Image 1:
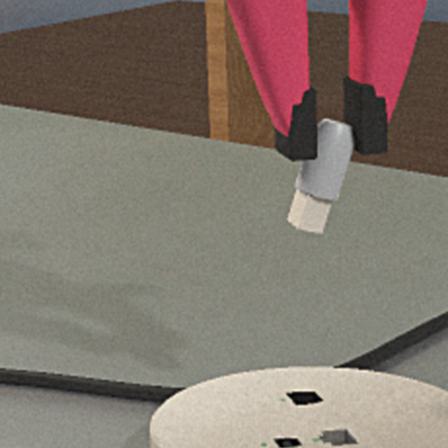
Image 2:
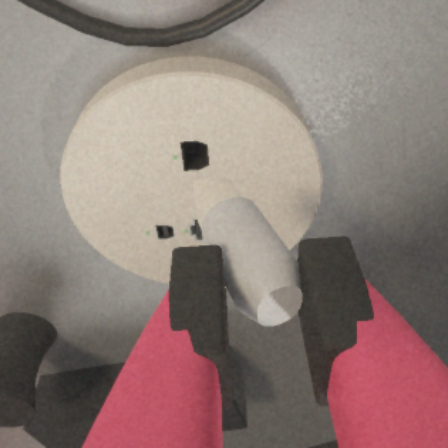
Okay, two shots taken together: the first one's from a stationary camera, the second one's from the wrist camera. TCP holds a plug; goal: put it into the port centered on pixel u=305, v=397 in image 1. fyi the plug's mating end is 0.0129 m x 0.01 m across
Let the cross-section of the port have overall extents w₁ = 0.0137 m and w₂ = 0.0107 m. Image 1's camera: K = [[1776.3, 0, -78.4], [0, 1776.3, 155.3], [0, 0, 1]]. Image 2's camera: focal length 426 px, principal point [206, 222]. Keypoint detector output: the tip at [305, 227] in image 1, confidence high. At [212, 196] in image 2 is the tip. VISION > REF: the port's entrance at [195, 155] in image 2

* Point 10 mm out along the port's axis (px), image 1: [304, 371]
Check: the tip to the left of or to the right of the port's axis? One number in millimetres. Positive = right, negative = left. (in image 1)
1.5
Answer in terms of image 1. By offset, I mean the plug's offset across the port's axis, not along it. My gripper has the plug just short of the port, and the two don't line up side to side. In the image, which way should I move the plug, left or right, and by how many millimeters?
Left, 1.5 mm
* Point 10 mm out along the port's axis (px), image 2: [194, 169]
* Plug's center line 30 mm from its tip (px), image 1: [329, 149]
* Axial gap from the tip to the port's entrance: 56.6 mm
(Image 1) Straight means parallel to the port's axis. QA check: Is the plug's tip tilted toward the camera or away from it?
The tip is tilted 6.3° toward the camera.
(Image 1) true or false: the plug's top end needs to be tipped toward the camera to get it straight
true
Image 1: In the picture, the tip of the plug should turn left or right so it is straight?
right
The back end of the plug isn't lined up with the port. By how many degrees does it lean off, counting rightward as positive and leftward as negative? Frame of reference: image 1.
+18.0°
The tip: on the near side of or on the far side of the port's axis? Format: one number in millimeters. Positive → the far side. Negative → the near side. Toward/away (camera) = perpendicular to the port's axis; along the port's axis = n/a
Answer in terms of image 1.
23.1
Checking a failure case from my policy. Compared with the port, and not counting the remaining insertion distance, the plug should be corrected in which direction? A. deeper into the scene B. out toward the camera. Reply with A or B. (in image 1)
B
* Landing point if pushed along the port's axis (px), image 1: [308, 375]
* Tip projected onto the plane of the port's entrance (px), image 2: [211, 103]
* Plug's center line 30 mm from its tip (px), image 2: [259, 272]
